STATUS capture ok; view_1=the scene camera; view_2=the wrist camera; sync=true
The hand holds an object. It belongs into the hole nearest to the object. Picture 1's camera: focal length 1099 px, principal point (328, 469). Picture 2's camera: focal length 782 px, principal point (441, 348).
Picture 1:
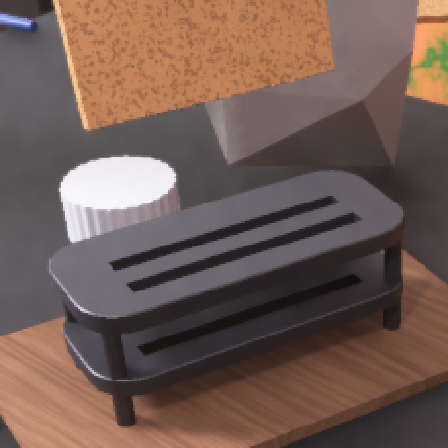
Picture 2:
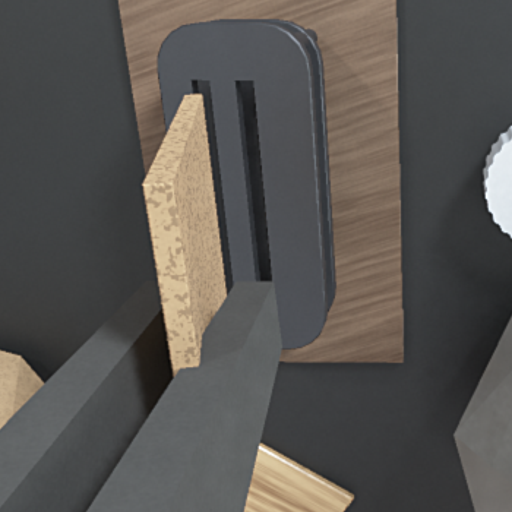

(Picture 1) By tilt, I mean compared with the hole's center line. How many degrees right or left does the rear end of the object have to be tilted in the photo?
5° right.
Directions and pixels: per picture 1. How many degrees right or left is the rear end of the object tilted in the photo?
5° left.
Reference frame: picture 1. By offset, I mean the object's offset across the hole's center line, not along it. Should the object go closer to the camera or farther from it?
Farther
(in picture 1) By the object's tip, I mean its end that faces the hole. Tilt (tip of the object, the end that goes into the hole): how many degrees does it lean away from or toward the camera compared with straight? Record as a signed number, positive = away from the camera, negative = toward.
-13°
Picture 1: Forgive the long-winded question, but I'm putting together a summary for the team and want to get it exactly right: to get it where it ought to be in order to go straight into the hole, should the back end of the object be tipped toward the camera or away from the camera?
Toward
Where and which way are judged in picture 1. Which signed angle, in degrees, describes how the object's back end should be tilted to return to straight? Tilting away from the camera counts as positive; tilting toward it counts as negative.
-13°
